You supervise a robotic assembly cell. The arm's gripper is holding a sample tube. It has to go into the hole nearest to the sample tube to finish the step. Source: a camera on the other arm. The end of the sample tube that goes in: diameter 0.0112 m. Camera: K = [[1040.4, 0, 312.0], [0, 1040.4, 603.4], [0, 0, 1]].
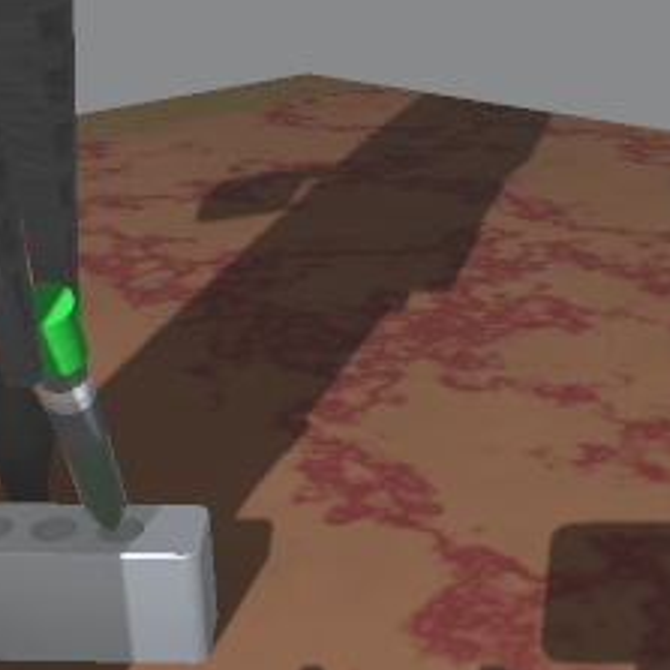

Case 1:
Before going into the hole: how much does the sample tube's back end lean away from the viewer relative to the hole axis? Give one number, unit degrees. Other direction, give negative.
-21
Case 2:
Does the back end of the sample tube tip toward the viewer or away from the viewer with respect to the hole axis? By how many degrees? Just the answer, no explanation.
Toward, 21°
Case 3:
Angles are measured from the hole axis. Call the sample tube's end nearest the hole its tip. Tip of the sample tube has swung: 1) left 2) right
2
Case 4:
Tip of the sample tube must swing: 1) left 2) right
1
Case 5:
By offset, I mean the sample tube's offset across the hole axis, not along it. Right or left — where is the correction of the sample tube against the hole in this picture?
Right
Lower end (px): x=112, y=527
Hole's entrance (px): x=120, y=529
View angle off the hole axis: 59°
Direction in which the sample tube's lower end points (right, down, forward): [0.03, 0.54, 0.84]
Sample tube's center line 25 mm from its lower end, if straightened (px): x=100, y=440
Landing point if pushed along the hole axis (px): x=113, y=529
